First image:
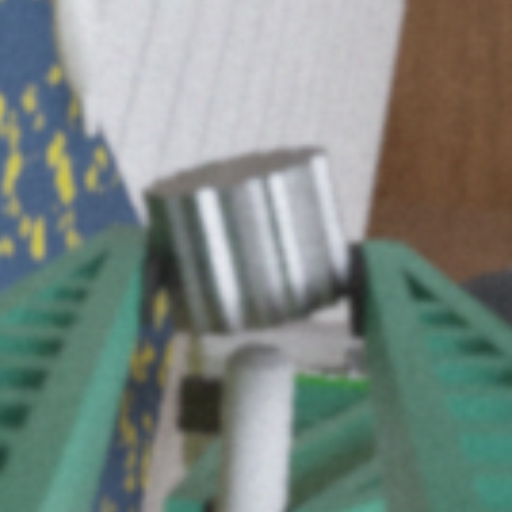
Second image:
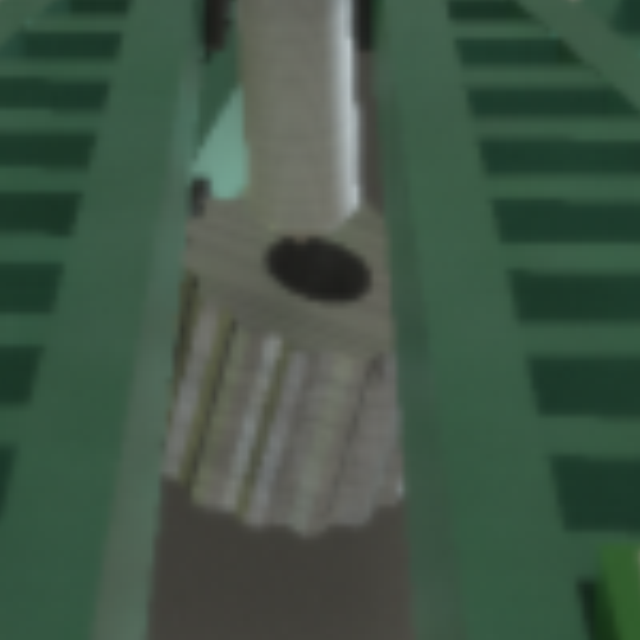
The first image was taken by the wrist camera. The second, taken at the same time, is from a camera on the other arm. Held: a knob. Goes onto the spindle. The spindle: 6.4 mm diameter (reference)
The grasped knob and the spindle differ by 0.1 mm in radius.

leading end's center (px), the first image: x=263, y=307
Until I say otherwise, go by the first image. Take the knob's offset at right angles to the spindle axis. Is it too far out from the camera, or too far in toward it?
Too far in toward the camera, 2.3 mm.
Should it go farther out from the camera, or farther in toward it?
Farther out from the camera, 2.3 mm.
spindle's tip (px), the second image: x=303, y=221
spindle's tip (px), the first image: x=260, y=348
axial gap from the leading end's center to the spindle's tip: 4.6 mm
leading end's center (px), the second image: x=318, y=269
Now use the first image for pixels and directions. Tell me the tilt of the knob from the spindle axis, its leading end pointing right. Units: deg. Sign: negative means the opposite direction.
16
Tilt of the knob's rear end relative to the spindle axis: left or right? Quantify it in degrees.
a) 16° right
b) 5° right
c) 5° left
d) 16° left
d
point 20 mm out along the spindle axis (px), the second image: x=317, y=504
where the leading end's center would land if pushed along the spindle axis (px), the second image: x=315, y=202
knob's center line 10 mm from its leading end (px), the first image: x=240, y=203
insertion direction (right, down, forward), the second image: [-0.05, -0.91, -0.40]
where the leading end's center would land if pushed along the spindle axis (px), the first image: x=260, y=355
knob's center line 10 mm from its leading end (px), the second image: x=281, y=399
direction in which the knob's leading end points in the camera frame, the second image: [0.21, -0.86, -0.46]
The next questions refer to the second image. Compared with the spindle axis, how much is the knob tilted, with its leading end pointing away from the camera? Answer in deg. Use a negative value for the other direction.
-4
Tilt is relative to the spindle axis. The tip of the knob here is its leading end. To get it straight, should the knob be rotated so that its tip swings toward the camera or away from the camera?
Away from the camera
